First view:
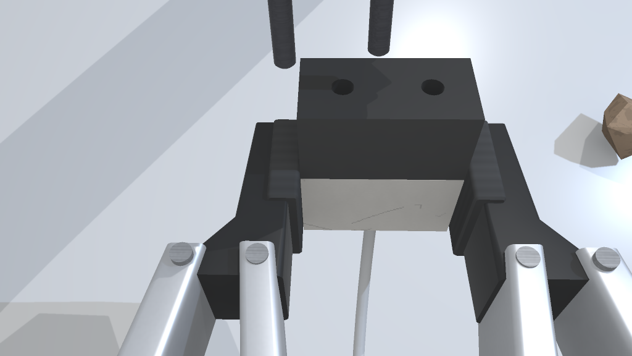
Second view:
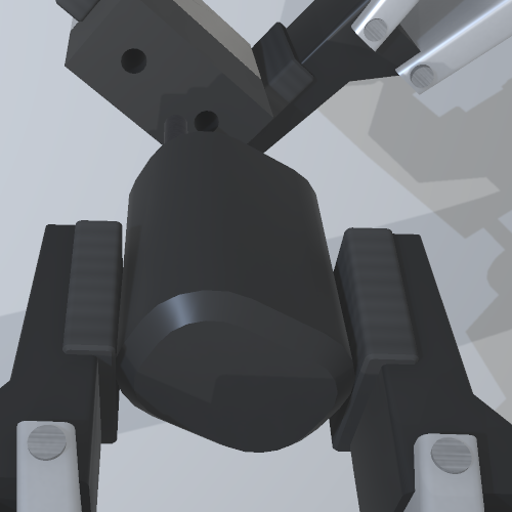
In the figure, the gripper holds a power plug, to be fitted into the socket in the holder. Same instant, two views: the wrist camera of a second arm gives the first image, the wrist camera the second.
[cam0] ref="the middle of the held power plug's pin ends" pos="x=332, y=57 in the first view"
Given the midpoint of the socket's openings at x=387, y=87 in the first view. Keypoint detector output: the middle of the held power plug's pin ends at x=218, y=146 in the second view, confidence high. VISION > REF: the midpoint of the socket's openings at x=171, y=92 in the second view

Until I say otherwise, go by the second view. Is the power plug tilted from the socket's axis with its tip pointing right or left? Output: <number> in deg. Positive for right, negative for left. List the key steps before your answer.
Tip at x=218, y=146
50 mm back along its center line: x=230, y=317
If it were straight, that would be at x=246, y=299
The difference has a component of 18.9 px left
At about 6.92 px/mm, that's 18.9 / 6.92 = 2.7 mm
Its rear end leans asin(2.7 / 50) = 3° that way, so its tip points right
So: 3
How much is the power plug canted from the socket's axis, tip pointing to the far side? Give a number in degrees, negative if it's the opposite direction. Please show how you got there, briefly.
If it were straight, the power plug would be seen about 26° from end-on
It's seen about 30° from end-on
Its rear end leans 30 - 26 = 4° to the far side, so its tip points to the near side
So: -4
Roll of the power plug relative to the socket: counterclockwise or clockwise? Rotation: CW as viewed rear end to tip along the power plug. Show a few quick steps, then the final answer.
Across its tip, its midline runs from x=166, y=118 to x=268, y=173
Matched to the socket, that would run from x=173, y=109 to x=260, y=181
So it's rolled about 12° counterclockwise
So: Counterclockwise
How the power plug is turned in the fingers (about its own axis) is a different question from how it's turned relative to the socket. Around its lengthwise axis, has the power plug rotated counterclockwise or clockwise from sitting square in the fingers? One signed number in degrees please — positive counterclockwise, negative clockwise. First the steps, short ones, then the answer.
Across its tip, its midline runs from x=166, y=118 to x=268, y=173
Square in the fingers, that would run from x=157, y=144 to x=279, y=148
So it's rolled about 29° clockwise
So: -29
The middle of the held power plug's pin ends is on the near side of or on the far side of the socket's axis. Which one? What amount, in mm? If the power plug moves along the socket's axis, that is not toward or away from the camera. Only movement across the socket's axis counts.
Far side, 9.0 mm
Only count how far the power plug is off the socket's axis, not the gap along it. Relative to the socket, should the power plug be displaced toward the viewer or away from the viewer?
Toward the viewer
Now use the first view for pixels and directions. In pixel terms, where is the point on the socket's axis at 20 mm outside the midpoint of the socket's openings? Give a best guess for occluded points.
x=397, y=4
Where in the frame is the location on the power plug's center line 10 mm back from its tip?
x=331, y=12
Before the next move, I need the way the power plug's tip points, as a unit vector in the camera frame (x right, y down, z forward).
[0.03, 0.67, 0.74]
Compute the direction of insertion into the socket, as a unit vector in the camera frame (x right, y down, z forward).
[0.02, 0.61, 0.79]
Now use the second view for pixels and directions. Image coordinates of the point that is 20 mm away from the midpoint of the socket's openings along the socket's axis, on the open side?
x=175, y=137
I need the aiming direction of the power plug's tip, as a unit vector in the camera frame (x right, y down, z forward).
[0.04, -0.64, 0.77]
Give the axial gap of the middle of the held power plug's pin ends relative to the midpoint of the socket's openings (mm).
8.0 mm
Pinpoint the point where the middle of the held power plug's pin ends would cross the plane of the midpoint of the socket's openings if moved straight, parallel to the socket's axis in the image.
x=215, y=128
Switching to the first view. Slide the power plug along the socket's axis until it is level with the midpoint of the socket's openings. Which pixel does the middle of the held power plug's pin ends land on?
x=331, y=87
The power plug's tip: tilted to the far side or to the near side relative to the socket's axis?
Near side
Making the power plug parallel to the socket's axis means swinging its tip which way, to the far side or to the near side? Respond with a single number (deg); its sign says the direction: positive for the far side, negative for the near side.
5
